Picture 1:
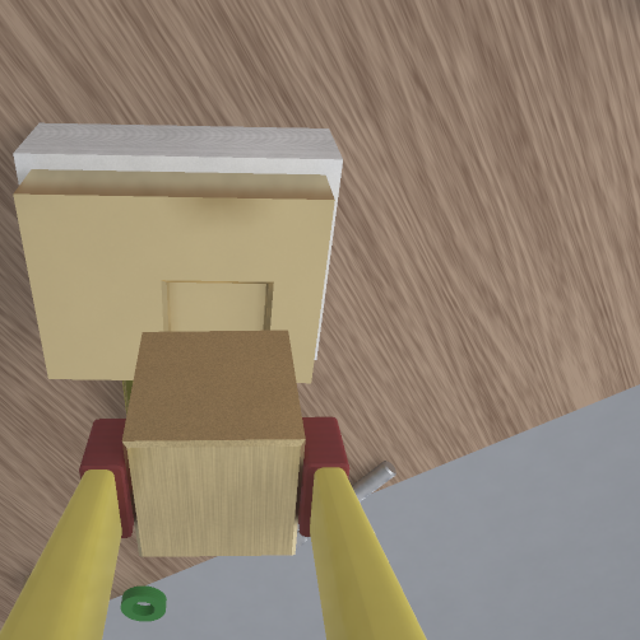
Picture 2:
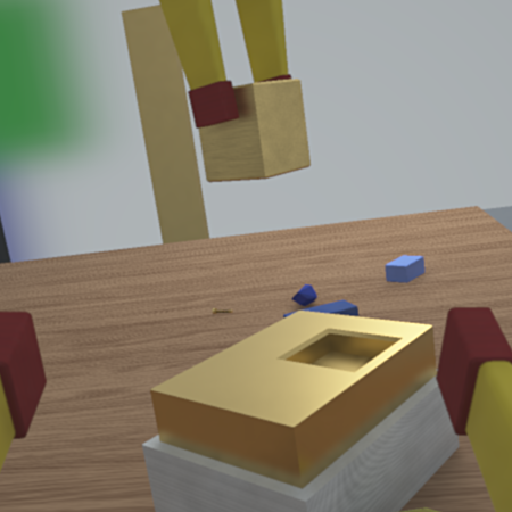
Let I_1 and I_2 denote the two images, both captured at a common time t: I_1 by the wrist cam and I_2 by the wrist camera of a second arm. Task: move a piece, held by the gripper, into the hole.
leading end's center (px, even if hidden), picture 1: (216, 386)
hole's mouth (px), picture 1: (216, 328)
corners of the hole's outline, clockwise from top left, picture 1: (166, 284), (268, 286), (262, 368), (169, 367)
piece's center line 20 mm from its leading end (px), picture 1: (216, 436)
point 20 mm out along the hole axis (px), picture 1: (216, 356)
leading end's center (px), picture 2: (259, 174)
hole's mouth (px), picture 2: (340, 348)
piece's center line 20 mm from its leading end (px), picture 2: (253, 133)
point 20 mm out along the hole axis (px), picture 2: (335, 308)
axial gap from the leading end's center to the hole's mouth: 85.6 mm
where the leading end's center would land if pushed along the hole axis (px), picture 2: (282, 338)
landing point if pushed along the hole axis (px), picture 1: (219, 248)

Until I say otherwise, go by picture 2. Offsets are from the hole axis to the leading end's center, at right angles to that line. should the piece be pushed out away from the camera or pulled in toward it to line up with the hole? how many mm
pulled in toward the camera, 22.9 mm

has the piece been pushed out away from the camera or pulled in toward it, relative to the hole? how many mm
pushed out away from the camera, 22.9 mm

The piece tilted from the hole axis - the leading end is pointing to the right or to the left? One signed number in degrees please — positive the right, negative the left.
0

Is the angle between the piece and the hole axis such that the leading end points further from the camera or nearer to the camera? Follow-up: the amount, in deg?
0°

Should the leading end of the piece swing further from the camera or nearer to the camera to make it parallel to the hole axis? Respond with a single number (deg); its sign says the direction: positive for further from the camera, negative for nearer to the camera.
0

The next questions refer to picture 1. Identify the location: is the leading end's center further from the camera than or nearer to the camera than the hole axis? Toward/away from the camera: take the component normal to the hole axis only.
nearer

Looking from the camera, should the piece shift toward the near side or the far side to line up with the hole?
Far side
